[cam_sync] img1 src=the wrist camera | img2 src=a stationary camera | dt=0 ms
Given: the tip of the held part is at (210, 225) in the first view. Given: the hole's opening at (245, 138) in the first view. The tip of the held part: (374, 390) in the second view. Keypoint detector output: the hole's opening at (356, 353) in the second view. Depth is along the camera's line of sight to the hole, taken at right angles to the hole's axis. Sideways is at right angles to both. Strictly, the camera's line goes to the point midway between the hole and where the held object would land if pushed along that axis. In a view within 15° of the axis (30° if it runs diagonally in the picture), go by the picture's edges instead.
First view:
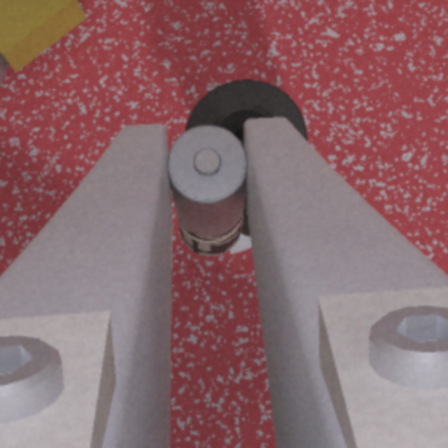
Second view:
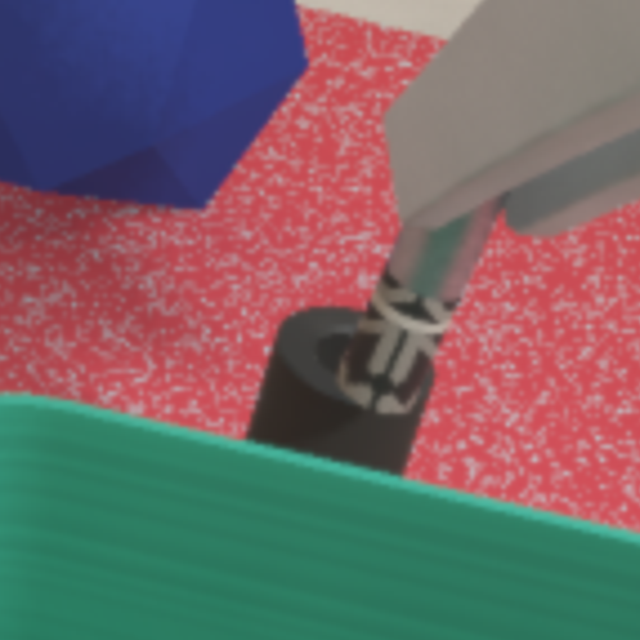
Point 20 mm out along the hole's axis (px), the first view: (234, 107)
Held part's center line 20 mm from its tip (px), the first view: (209, 201)
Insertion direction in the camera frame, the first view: [0.02, 0.25, 0.97]
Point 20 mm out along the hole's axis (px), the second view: (393, 237)
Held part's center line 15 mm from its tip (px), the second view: (414, 301)
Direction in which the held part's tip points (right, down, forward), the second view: [-0.24, 0.85, 0.47]
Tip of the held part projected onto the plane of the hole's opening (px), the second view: (360, 432)
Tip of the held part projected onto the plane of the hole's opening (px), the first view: (215, 232)

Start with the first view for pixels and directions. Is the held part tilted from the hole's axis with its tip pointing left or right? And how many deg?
6 degrees left

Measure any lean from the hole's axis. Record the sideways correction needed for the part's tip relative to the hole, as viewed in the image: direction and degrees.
Right, 6°

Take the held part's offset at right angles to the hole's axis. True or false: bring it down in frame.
False

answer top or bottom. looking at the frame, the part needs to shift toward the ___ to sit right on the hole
top

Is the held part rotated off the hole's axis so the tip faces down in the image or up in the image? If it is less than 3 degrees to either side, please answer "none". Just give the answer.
none

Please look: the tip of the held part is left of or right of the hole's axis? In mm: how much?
4.9 mm left

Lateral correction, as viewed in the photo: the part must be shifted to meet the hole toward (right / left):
Right
